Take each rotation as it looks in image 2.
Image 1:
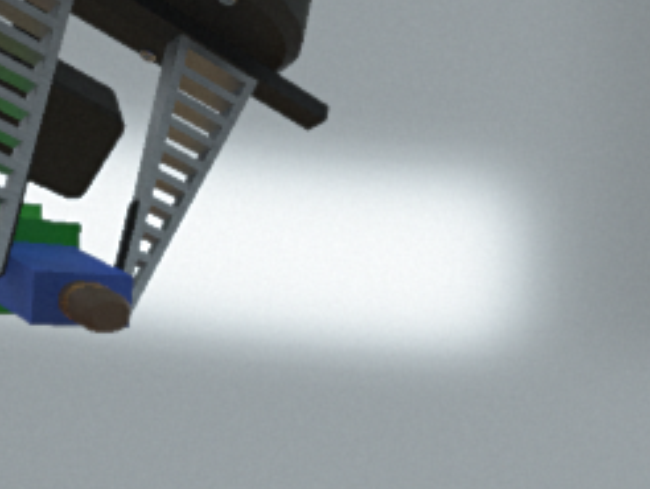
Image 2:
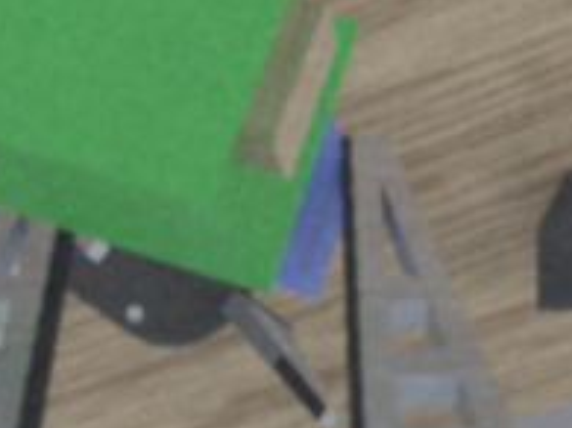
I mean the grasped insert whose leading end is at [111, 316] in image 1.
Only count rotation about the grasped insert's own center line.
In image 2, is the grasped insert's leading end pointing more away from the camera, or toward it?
away
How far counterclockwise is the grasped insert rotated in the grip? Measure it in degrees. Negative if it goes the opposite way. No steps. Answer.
-18.7
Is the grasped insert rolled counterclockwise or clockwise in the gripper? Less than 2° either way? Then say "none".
clockwise
